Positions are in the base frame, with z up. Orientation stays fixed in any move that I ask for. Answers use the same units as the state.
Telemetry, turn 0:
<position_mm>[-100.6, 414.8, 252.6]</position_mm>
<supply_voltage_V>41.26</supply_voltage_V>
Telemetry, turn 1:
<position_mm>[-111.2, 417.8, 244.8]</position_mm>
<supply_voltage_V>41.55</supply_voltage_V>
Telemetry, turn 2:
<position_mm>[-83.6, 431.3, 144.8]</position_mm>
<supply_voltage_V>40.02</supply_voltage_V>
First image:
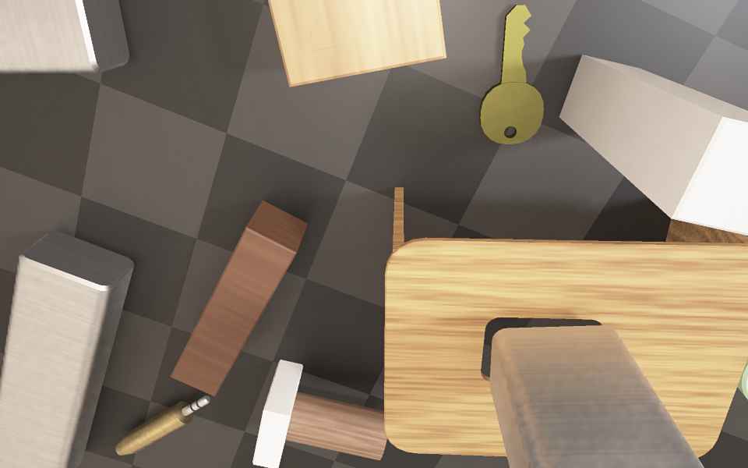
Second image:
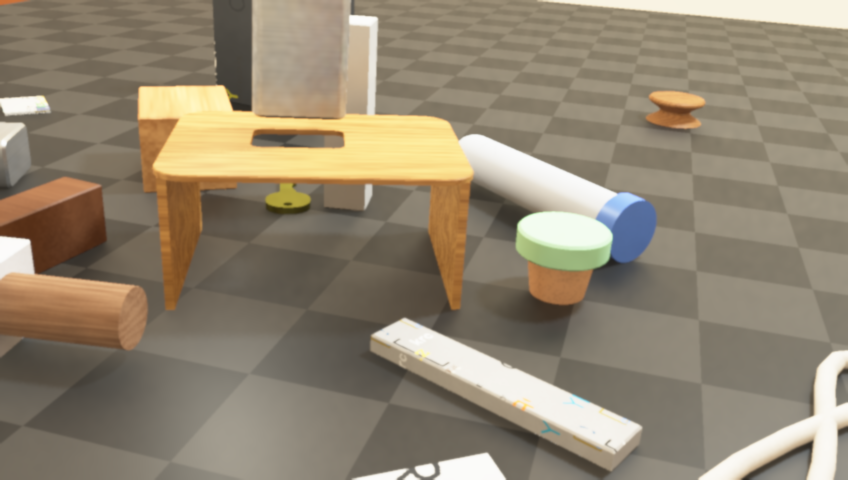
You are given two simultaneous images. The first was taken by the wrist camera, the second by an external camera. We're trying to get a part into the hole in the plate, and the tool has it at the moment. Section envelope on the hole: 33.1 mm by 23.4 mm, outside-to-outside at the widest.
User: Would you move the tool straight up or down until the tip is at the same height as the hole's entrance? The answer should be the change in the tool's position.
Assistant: [0.0, 0.0, -8.7]
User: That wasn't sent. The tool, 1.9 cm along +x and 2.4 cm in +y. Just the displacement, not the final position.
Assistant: [19.0, 24.0, 0.0]
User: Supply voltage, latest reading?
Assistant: 40.02 V
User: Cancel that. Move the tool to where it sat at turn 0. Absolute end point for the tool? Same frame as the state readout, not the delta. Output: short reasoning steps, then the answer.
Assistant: Now at [-83.6, 431.3, 144.8]
Move by [-17.0, -16.5, 107.8]
x: -83.6 - 17.0 = -100.6
y: 431.3 - 16.5 = 414.8
z: 144.8 + 107.8 = 252.6
Answer: [-100.6, 414.8, 252.6]
